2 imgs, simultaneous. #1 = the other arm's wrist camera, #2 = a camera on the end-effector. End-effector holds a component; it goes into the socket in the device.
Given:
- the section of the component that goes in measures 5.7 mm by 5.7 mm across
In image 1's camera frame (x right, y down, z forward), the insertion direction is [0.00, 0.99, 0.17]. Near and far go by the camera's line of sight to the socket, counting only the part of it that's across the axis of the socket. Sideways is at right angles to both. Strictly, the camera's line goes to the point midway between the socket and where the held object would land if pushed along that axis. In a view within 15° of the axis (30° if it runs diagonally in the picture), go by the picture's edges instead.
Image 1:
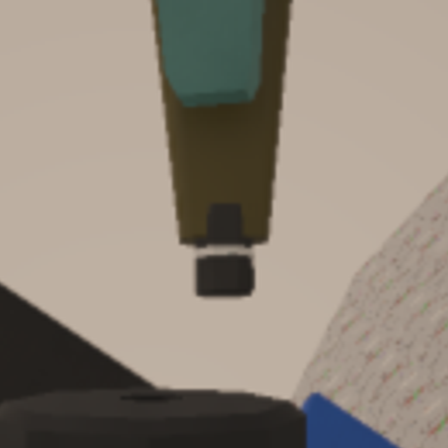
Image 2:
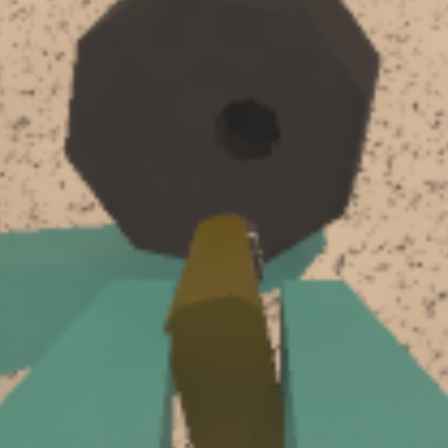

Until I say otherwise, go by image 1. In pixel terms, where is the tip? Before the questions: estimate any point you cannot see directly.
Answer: (224, 294)
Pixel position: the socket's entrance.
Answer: (152, 397)
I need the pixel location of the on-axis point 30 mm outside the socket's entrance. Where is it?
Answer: (151, 88)
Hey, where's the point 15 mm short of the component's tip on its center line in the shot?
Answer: (222, 141)
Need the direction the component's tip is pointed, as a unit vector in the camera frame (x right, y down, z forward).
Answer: [0.01, 1.00, -0.01]
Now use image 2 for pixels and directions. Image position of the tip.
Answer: (228, 241)
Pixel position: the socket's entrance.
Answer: (247, 131)
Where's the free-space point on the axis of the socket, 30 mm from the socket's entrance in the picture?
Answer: (185, 250)
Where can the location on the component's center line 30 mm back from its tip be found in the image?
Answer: (227, 376)
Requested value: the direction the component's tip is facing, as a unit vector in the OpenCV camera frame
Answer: [-0.02, -0.38, 0.92]
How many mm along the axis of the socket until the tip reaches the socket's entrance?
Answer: 10.3 mm
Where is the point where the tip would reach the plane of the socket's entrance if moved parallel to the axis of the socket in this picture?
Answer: (246, 202)
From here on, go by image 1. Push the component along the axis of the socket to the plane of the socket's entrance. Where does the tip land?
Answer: (224, 399)
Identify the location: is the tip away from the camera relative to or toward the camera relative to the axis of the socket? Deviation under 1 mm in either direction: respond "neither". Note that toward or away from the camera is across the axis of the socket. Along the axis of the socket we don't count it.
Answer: toward
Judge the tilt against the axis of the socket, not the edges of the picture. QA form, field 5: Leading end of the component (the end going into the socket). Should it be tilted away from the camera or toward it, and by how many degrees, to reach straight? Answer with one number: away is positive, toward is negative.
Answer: 10.4°
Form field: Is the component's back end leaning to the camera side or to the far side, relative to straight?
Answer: The back end leans 10.4° to the far side.
